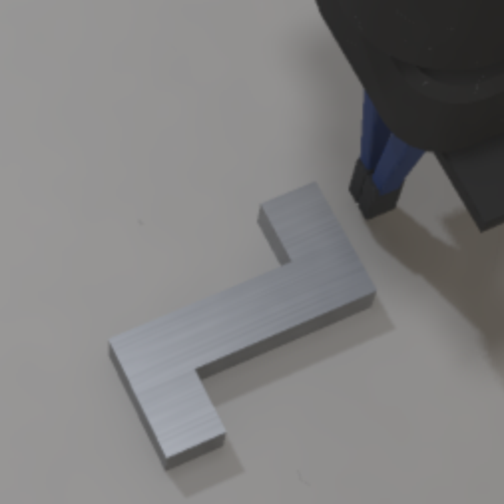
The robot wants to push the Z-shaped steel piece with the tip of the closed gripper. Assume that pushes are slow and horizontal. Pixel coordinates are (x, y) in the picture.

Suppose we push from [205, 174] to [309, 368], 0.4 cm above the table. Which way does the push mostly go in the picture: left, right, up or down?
down

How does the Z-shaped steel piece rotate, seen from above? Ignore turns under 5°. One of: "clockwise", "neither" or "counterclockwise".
clockwise
